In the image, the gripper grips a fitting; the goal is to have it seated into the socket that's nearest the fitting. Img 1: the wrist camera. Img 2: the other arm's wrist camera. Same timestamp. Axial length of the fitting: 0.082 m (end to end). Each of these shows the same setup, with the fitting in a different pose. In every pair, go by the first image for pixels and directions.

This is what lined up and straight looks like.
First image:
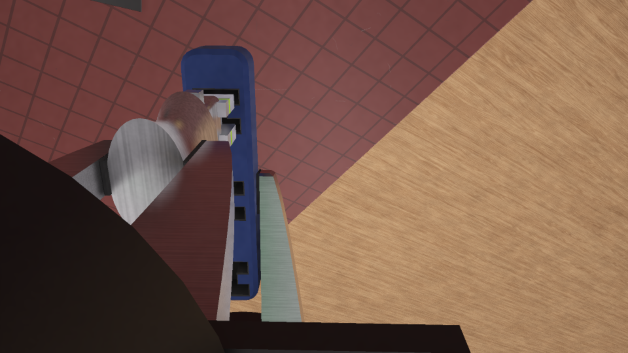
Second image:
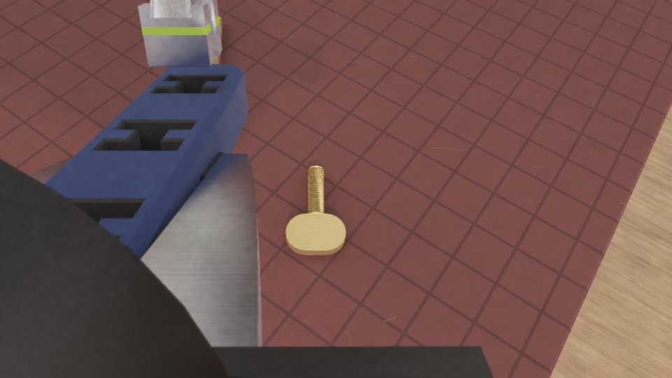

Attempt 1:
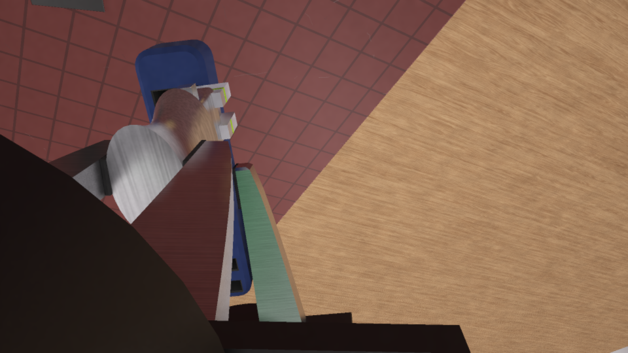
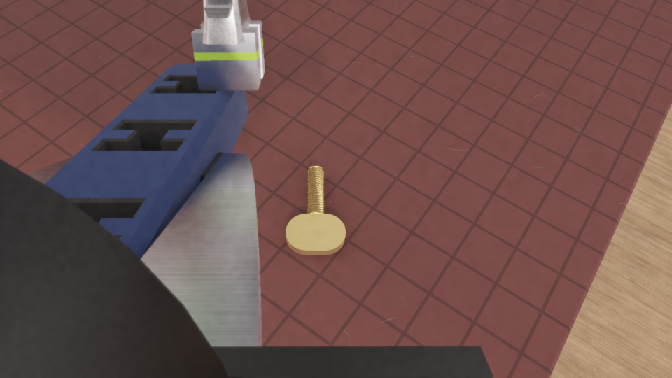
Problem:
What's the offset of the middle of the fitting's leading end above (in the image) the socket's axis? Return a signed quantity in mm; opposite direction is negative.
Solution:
3
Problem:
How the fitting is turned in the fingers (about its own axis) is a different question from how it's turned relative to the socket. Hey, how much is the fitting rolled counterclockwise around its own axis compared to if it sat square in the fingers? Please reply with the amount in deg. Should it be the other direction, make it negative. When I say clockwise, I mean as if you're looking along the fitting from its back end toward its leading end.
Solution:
8.0
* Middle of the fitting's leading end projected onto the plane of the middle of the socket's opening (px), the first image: [211, 106]
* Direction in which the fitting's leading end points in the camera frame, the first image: [0.02, -0.41, 0.91]
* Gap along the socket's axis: 0 mm

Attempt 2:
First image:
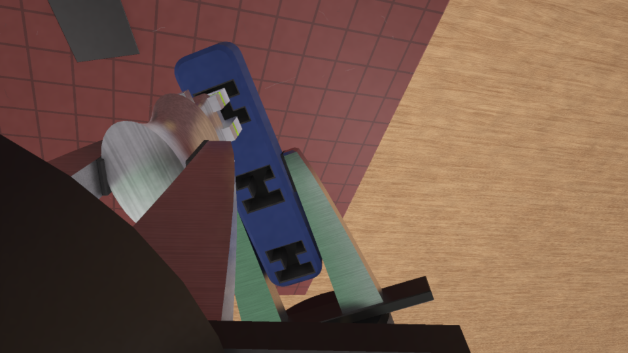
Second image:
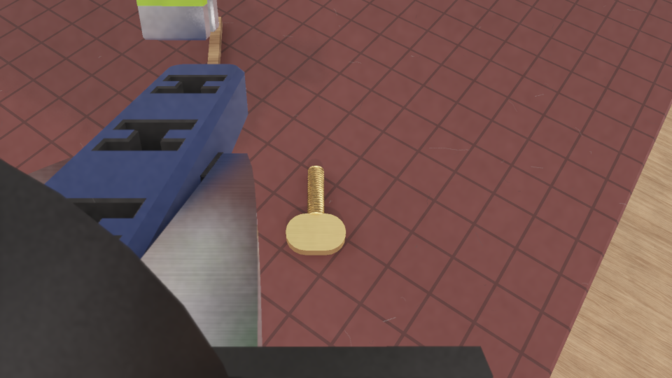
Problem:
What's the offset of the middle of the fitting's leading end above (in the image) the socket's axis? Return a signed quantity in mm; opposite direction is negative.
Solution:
0
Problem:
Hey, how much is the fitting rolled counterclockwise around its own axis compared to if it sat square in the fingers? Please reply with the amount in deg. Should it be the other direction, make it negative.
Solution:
20.5
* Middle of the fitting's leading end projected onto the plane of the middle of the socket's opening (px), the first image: [221, 107]
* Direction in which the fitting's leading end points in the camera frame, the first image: [0.02, -0.35, 0.94]
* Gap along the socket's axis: 17 mm

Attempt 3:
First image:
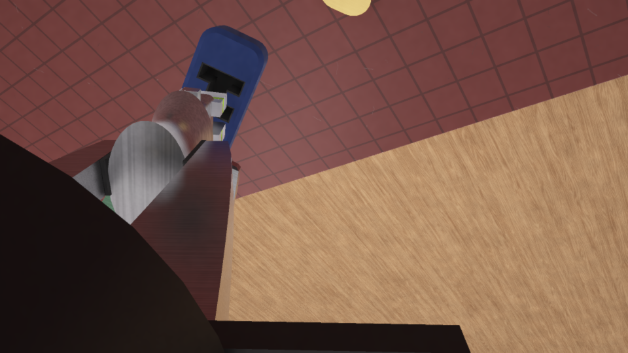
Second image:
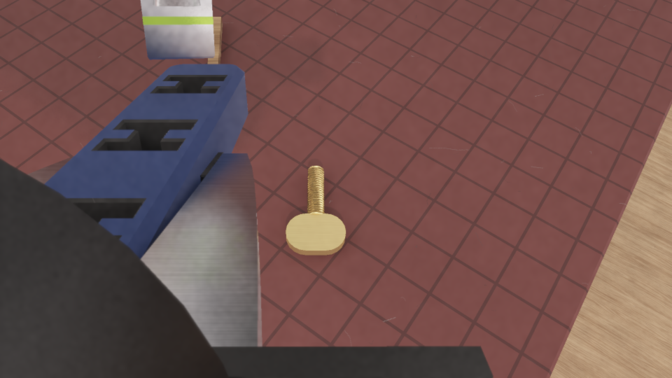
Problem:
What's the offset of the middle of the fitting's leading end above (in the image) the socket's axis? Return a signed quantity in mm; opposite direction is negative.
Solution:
-6
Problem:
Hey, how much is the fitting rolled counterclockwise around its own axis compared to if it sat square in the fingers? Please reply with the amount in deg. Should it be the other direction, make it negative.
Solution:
-6.7
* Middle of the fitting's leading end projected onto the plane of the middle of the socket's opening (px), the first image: [210, 106]
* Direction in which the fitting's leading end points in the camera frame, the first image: [-0.02, -0.37, 0.93]
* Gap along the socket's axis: 13 mm

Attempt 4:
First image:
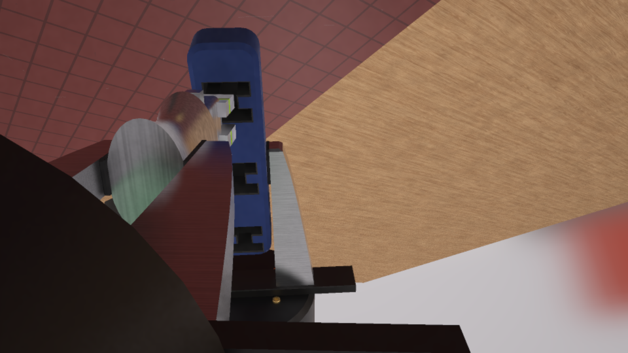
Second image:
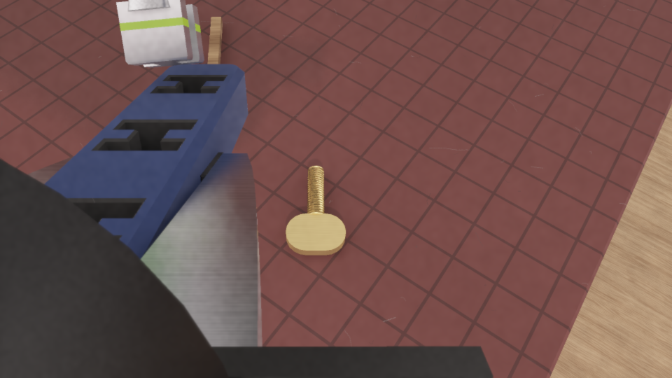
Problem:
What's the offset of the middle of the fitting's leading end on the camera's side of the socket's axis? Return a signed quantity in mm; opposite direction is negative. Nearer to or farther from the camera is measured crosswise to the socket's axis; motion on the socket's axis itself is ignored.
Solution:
-4
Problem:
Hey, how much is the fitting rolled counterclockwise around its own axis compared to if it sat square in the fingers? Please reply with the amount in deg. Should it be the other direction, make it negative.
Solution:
0.0
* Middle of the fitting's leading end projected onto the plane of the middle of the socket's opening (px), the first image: [215, 107]
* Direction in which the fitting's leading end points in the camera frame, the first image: [0.02, -0.35, 0.94]
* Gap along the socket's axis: 7 mm

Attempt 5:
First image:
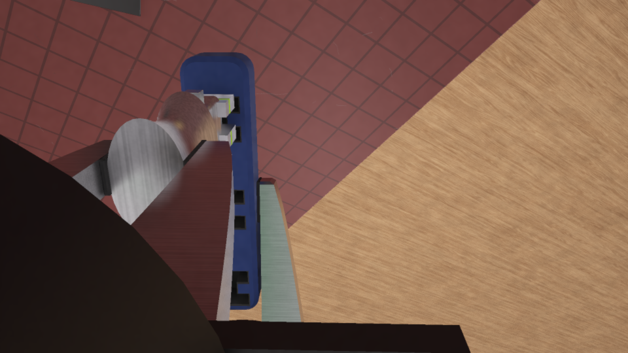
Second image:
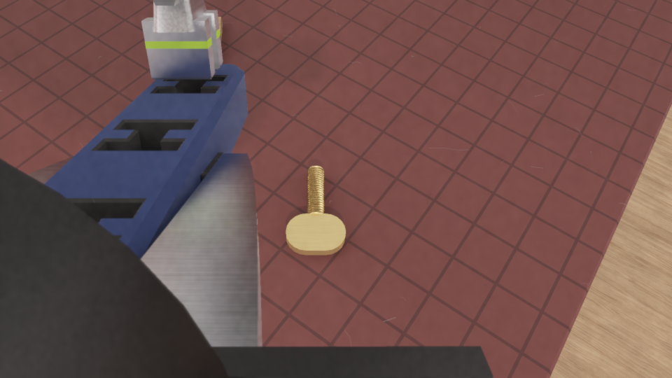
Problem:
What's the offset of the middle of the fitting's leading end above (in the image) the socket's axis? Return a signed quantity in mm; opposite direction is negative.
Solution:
3
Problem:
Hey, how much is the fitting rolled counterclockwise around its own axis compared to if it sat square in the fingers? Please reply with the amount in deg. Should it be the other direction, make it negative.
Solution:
0.0
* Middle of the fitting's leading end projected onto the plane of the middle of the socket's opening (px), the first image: [215, 114]
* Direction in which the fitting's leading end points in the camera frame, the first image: [0.02, -0.35, 0.94]
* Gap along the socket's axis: 3 mm
